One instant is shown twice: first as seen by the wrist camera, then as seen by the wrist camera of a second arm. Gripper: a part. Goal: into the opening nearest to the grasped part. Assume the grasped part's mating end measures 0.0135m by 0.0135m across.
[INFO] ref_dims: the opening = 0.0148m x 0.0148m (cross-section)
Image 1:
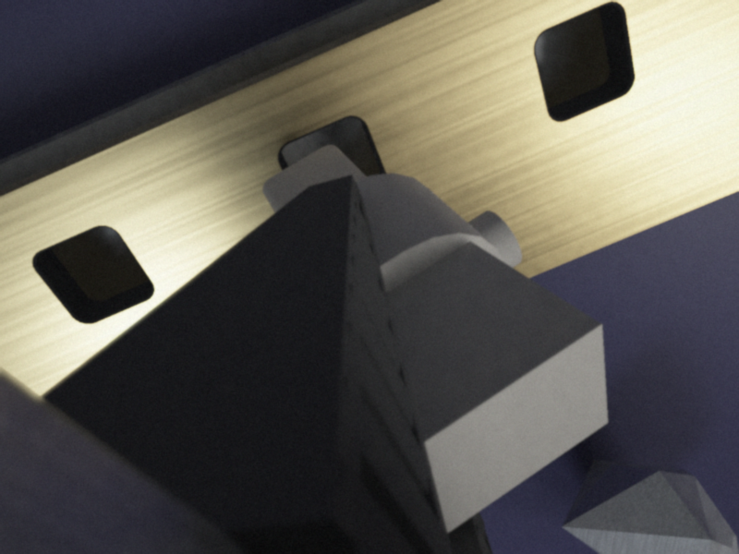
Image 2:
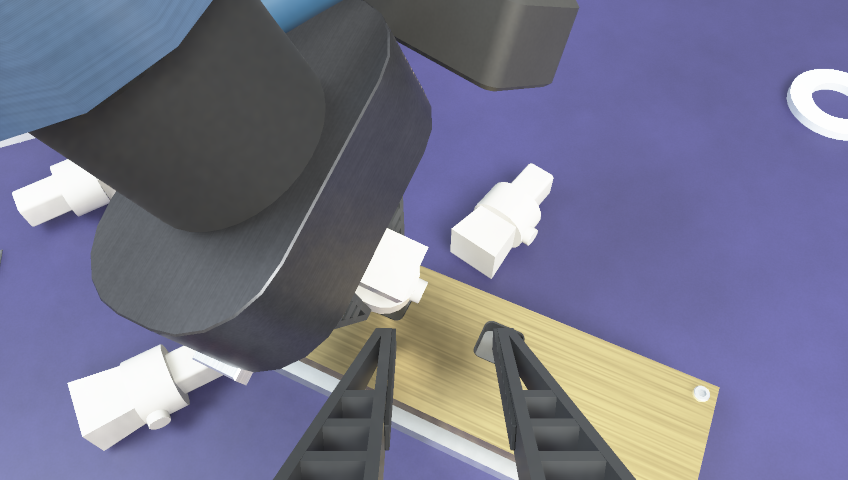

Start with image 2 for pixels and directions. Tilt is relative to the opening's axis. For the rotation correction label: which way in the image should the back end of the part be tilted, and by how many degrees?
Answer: Left, 2°

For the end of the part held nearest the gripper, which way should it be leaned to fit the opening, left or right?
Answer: left

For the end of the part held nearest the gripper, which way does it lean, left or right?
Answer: right

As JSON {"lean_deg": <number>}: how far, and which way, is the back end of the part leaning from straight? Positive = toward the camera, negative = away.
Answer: {"lean_deg": 20}

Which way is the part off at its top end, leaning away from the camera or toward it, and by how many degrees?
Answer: Toward the camera, 20°

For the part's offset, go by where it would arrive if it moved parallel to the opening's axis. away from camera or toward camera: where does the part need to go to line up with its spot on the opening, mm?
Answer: toward camera, 2.4 mm

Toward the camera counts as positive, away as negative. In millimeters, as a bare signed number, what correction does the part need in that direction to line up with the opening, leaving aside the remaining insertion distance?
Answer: 2.4

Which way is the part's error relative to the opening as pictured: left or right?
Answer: Left

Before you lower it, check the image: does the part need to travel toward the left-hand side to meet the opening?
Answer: No

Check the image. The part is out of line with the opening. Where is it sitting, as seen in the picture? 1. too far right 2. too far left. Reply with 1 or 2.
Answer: 2

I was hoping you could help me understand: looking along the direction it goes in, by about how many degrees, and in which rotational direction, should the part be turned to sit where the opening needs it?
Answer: 2° clockwise

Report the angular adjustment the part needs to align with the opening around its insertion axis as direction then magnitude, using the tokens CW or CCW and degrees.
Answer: CW 2
